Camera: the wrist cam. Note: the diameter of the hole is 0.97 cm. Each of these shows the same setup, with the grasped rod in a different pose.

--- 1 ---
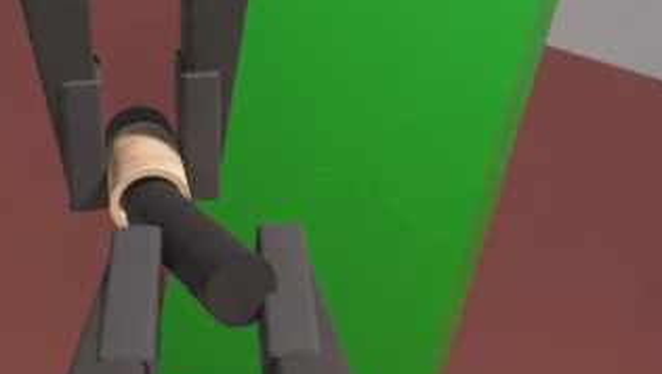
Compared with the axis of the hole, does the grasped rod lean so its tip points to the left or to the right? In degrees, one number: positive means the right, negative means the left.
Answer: -13.7
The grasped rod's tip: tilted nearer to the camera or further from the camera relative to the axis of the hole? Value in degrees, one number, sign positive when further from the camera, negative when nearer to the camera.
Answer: +10.6
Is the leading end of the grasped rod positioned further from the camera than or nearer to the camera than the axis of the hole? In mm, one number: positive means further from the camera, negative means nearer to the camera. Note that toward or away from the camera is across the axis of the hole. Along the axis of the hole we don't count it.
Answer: -1.6
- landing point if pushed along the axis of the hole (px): (151, 193)
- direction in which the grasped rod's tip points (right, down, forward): [-0.43, -0.14, 0.89]

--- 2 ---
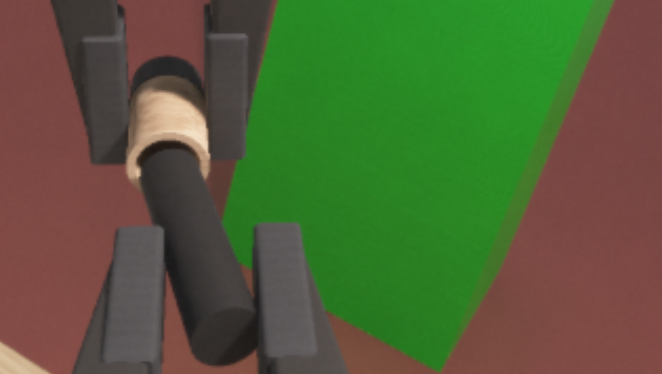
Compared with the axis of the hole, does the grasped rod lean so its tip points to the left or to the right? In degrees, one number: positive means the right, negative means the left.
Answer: -10.7
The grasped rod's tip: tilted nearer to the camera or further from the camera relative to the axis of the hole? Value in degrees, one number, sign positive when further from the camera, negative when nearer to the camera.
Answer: +0.7
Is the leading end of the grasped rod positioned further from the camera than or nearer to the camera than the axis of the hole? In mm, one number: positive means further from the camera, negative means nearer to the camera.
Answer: -0.2
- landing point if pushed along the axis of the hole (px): (169, 165)
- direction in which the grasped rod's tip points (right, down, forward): [-0.31, -0.46, 0.83]

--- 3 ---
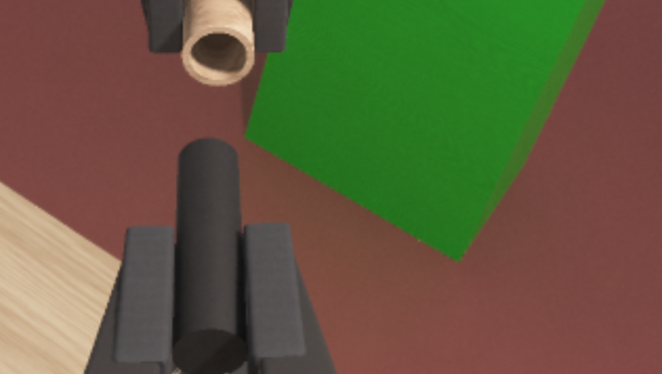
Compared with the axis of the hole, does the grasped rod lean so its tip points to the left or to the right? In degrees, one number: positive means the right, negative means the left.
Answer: 0.0
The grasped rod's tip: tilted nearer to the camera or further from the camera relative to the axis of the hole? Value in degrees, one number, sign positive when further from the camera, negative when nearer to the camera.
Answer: 0.0
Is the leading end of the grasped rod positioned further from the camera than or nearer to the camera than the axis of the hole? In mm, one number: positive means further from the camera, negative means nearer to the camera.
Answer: -0.2
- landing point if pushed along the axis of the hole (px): (207, 56)
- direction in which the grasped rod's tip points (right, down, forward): [-0.08, -0.57, 0.81]

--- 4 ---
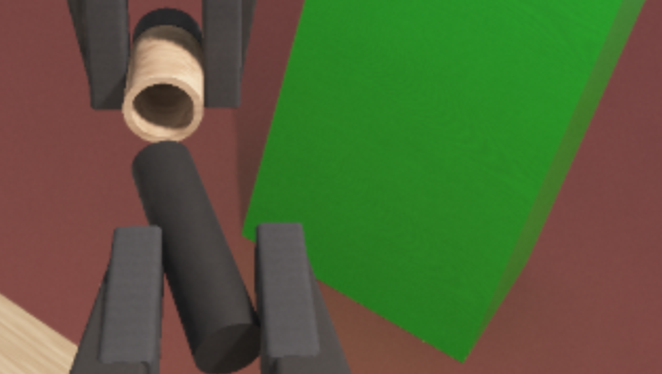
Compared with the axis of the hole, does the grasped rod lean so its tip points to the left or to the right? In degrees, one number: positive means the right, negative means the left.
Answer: -15.9
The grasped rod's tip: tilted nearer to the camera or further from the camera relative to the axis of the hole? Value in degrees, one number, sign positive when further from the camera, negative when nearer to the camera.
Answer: -4.9
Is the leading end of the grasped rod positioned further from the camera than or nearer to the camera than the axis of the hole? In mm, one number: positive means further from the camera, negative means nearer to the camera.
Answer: +2.0
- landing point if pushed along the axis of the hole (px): (164, 121)
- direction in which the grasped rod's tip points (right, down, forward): [-0.34, -0.56, 0.76]

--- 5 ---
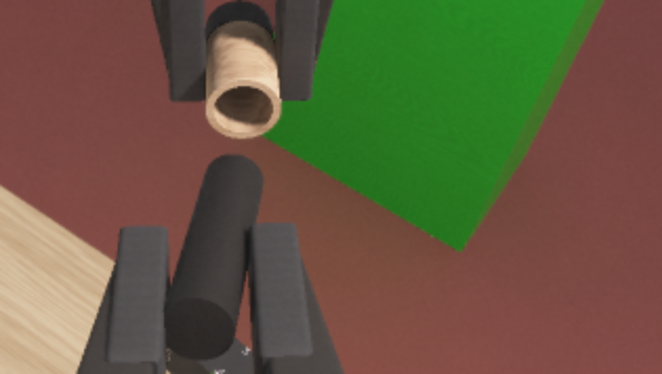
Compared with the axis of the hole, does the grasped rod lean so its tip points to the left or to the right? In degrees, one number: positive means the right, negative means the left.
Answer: +8.1
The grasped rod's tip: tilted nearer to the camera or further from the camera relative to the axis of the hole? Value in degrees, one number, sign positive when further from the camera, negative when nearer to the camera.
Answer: +13.2
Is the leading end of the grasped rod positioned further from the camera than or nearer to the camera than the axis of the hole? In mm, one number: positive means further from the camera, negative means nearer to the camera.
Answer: -0.2
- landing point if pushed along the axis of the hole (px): (231, 109)
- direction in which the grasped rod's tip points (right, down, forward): [0.06, -0.39, 0.92]

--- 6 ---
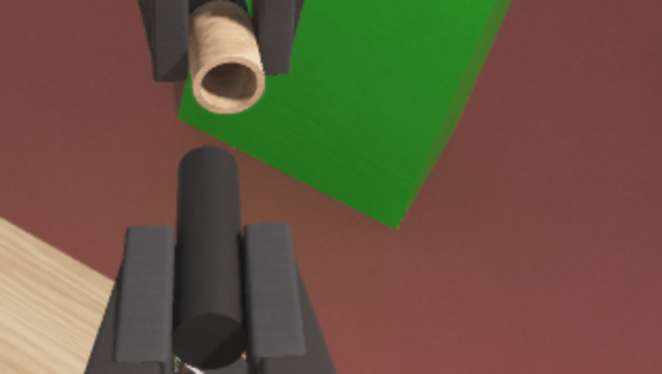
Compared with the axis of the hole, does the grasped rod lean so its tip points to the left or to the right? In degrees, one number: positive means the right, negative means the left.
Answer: +4.3
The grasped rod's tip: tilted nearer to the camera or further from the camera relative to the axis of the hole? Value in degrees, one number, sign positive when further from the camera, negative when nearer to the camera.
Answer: +8.4
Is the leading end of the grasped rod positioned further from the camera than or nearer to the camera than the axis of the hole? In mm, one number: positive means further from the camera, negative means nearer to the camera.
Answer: -2.8
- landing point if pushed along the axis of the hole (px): (194, 78)
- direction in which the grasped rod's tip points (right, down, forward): [-0.09, -0.48, 0.87]

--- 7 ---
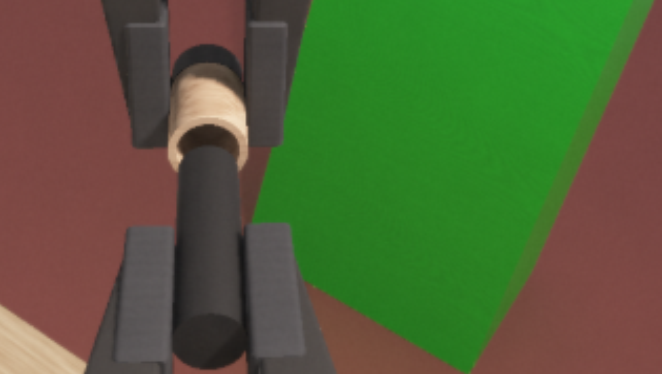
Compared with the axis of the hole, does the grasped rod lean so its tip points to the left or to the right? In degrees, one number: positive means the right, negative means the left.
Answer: 0.0
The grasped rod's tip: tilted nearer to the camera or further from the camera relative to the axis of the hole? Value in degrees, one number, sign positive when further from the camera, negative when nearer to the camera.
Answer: 0.0
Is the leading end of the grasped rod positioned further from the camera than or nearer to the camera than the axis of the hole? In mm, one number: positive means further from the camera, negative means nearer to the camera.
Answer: 0.0
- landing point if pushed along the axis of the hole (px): (208, 151)
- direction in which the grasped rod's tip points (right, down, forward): [-0.09, -0.48, 0.87]

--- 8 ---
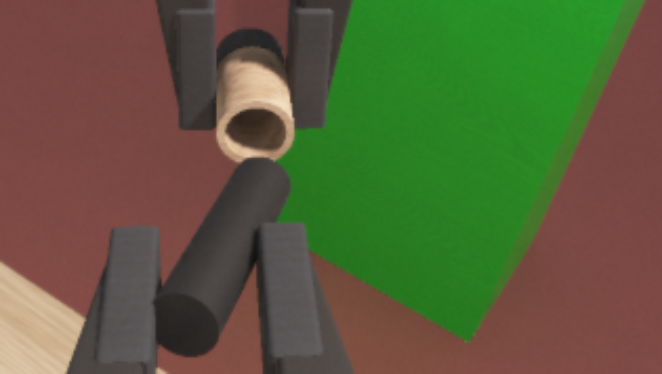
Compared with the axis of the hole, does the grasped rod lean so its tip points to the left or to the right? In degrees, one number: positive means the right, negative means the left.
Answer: +17.9
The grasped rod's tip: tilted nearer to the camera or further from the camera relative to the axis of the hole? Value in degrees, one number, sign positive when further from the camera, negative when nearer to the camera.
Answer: +9.4
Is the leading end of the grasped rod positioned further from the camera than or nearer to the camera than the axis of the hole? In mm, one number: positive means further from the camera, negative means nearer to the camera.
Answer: +1.4
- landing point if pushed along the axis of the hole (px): (258, 140)
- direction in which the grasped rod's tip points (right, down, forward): [0.23, -0.37, 0.90]
